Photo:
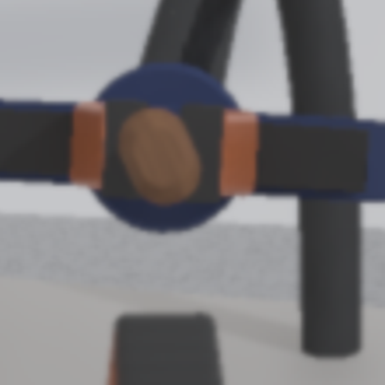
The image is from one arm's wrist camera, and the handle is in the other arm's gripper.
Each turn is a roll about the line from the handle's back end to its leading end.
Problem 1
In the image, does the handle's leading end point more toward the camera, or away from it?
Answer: toward
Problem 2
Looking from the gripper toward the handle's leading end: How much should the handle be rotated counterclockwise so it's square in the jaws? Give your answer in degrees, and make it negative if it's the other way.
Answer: 27
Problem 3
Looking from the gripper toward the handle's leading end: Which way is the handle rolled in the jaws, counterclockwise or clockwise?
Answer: clockwise
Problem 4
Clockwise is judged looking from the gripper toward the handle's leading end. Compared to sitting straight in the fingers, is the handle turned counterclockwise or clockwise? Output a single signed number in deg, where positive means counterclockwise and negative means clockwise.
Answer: -27
